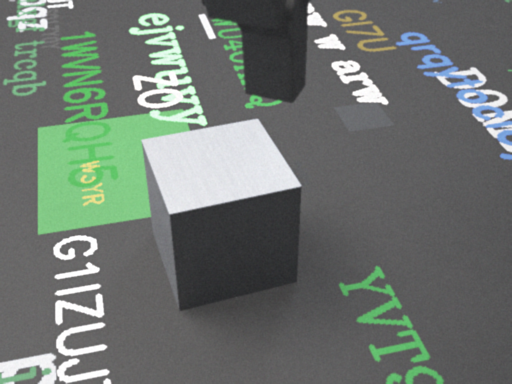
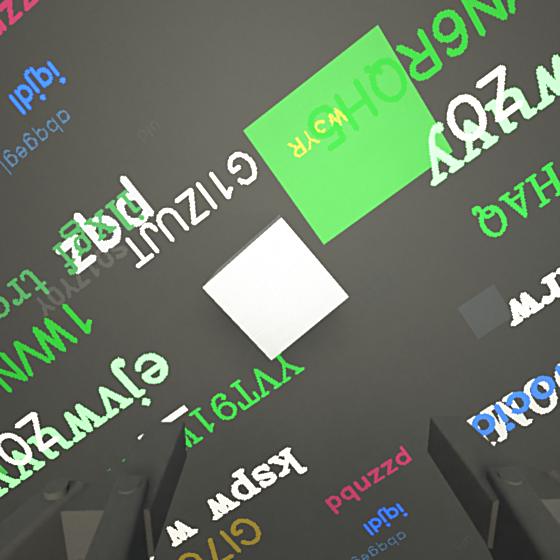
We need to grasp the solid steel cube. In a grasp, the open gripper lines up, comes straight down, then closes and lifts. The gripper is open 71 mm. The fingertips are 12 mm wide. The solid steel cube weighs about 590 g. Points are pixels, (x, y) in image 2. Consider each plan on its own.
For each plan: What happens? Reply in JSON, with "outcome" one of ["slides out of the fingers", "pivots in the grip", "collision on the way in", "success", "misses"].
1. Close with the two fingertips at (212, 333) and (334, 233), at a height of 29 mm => {"outcome": "success"}
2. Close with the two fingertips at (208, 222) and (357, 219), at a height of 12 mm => {"outcome": "slides out of the fingers"}
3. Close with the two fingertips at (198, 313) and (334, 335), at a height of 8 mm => {"outcome": "slides out of the fingers"}
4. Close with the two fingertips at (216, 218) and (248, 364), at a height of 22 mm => {"outcome": "slides out of the fingers"}
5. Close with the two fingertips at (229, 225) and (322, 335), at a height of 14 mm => {"outcome": "success"}
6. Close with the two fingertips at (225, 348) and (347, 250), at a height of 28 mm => {"outcome": "success"}
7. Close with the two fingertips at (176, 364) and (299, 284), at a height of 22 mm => {"outcome": "collision on the way in"}
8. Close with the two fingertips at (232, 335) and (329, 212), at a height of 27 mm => {"outcome": "success"}
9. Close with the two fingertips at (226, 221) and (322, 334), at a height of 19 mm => {"outcome": "success"}
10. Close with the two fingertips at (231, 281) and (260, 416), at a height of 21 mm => {"outcome": "collision on the way in"}
